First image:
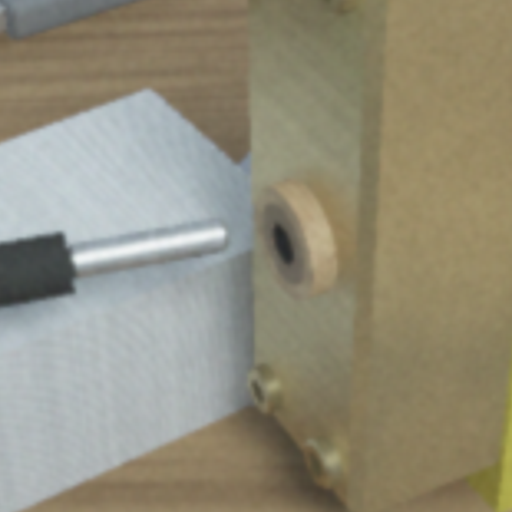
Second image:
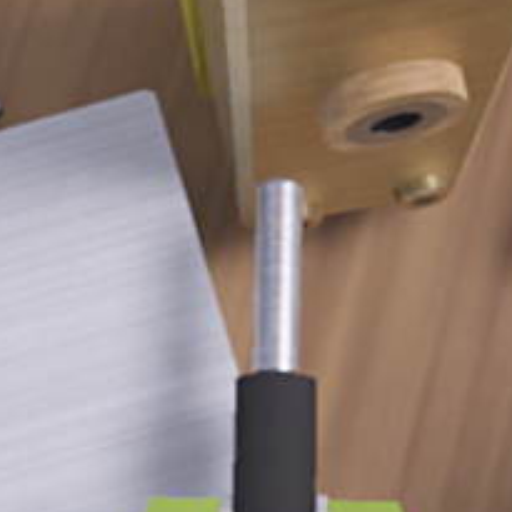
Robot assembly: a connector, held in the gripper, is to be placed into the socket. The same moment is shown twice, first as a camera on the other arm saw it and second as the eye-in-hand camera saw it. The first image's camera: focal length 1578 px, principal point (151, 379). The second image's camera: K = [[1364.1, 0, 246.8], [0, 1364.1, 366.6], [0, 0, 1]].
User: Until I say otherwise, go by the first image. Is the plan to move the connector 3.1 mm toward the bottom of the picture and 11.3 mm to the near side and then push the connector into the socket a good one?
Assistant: No. Tilt the connector's tail end 8.7 degrees toward the bottom of the picture and 9.6 degrees to the near side, pivoting on its tip. Then make that move, and slide it straight in.
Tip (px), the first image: (226, 234)
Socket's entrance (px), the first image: (283, 244)
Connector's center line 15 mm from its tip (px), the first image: (95, 257)
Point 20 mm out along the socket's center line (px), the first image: (111, 304)
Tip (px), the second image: (280, 182)
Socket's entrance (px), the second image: (396, 123)
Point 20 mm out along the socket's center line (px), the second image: (449, 345)
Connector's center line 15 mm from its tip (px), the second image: (276, 346)
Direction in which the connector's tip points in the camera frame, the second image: [0.02, -0.98, 0.19]
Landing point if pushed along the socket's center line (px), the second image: (276, 166)
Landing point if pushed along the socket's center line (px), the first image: (237, 229)
